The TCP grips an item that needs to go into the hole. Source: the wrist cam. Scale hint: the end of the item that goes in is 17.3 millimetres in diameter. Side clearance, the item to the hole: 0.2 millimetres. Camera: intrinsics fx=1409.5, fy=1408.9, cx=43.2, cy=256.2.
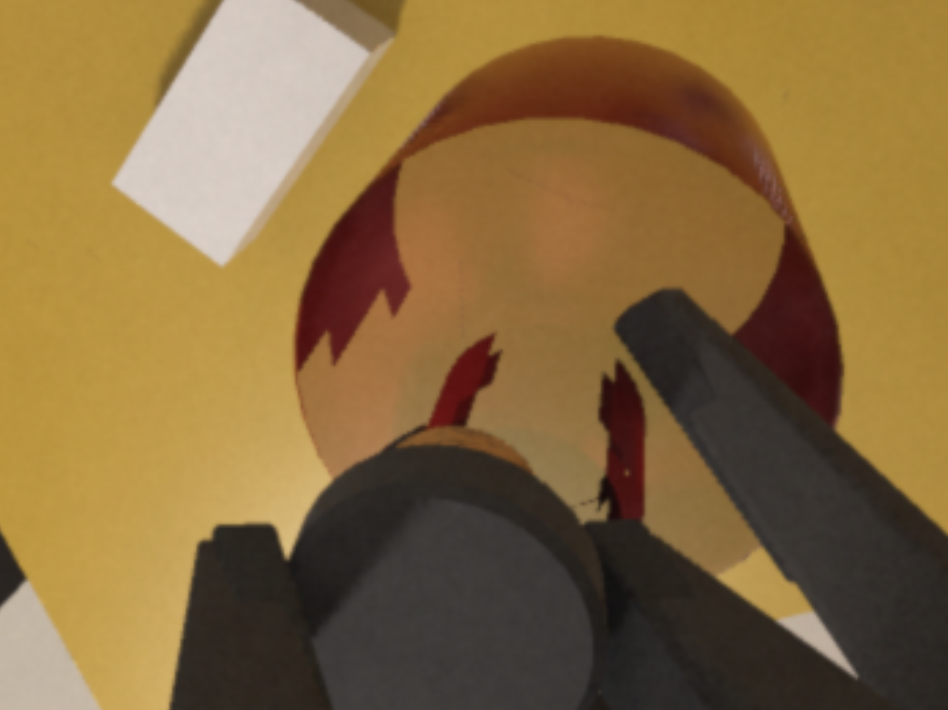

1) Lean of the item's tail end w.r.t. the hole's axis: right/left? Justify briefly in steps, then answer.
Leading end at (457, 502)
20 mm back along its center line: (440, 602)
If it were straight, that would be at (426, 606)
The difference has a component of 13.2 px right
At about 13.32 px/mm, that's 13.2 / 13.32 = 1.0 mm
Its tail end leans asin(1.0 / 20) = 3° that way, so its leading end points left
=> right
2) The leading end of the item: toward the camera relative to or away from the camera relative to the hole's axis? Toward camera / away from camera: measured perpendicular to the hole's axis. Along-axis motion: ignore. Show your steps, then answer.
Leading end at (457, 502), hole at (519, 517)
Gap along the axis ≈ 2.7 mm
Pushed straight in, it lands at (461, 490)
Its miss has a component of 9.7 px toward the camera
Scale that way ≈ 9.77 px/mm
Offset = 9.7 / 9.77 = 1.0 mm
=> toward
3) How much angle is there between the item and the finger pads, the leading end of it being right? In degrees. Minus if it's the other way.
20
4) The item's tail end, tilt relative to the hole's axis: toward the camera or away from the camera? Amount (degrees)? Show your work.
If it were straight, the item would be seen about 25° from end-on
It's seen about 23° from end-on
Its tail end leans 25 - 23 = 2° toward the camera, so its leading end points away from the camera
=> toward, 2°
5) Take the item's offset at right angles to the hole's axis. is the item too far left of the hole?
yes
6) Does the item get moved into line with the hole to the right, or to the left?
right
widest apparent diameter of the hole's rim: 205 px
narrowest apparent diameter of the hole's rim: 173 px
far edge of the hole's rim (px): (497, 599)
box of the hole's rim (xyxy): [421, 428, 622, 604]
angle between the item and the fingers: 22°
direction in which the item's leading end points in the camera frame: [0.33, -0.23, 0.91]
